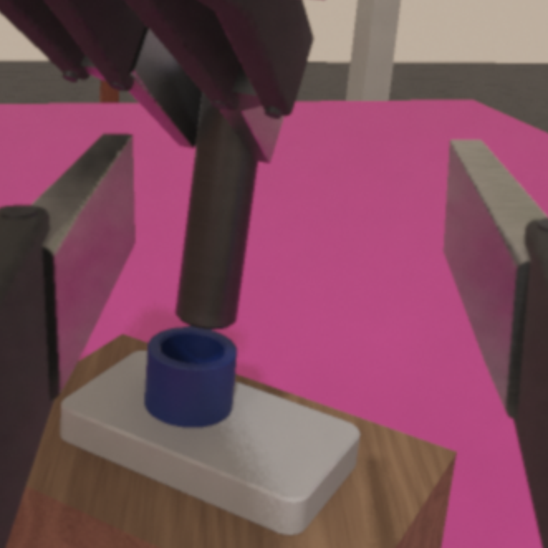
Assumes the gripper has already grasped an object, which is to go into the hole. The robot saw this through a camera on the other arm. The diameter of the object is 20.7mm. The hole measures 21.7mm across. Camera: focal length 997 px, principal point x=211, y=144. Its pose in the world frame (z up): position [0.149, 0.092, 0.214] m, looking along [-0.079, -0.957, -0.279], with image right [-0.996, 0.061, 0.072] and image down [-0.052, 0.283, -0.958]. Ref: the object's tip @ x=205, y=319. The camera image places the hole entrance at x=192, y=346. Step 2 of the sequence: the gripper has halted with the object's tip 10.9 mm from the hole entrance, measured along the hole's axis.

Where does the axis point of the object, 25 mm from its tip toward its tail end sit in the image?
x=214, y=246
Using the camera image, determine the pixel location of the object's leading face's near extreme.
x=205, y=329
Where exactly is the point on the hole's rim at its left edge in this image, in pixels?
x=160, y=344
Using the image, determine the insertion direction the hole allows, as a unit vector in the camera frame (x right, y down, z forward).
[-0.07, 0.96, 0.28]
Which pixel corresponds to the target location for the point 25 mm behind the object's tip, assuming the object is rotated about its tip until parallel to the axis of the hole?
x=210, y=249
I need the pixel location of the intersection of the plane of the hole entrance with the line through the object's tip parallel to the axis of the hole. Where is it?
x=203, y=349
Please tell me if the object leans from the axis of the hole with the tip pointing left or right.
left
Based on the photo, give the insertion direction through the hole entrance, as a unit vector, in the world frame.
[0.00, 0.00, -1.00]
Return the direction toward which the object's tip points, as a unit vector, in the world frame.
[0.06, 0.11, -0.99]
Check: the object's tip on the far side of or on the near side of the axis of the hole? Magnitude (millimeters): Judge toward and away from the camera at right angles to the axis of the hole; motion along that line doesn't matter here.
1.6 mm to the near side
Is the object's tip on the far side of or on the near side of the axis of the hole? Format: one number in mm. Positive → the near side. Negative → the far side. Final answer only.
1.6
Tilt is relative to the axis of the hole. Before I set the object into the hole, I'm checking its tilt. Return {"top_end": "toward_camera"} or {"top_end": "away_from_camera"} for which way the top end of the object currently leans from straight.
{"top_end": "away_from_camera"}
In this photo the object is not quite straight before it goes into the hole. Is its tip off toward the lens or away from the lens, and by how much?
Toward the lens, 7°
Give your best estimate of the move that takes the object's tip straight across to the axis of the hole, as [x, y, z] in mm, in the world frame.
[3.4, -1.9, 0.0]
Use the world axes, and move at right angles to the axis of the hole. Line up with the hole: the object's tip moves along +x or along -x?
+x
